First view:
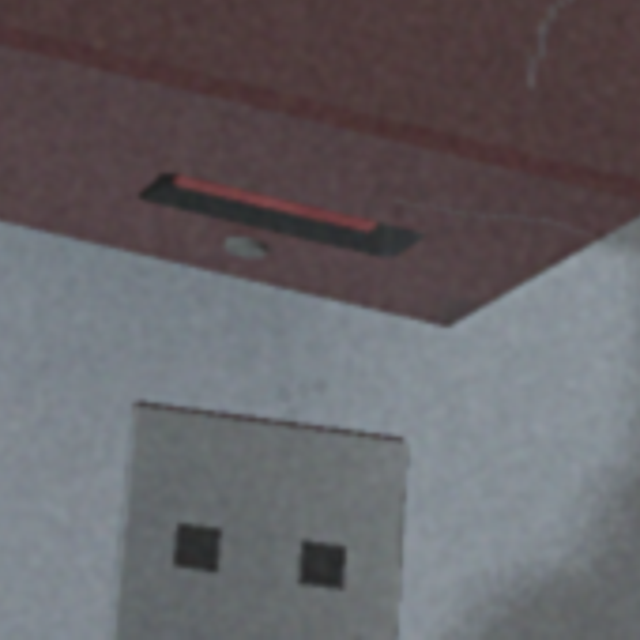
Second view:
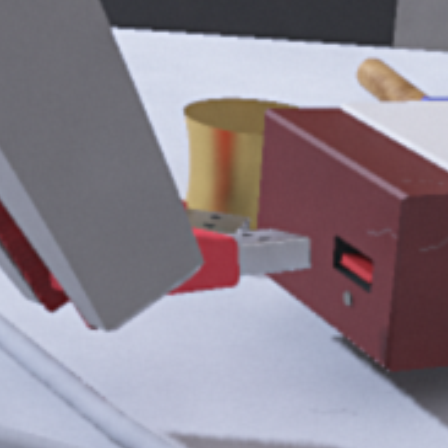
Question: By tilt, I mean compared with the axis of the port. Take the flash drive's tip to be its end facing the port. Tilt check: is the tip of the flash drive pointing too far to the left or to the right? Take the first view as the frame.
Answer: left
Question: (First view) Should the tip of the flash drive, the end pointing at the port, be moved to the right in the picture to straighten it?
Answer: Yes
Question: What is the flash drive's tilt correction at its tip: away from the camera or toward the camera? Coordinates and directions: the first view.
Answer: The tip needs 2° away from the camera.
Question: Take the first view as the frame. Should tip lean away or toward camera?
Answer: away
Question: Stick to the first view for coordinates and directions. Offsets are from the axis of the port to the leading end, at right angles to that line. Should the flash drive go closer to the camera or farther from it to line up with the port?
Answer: Farther
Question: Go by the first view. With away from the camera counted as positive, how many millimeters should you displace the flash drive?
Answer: 2.9 mm
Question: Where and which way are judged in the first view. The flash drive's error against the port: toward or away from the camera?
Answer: Toward
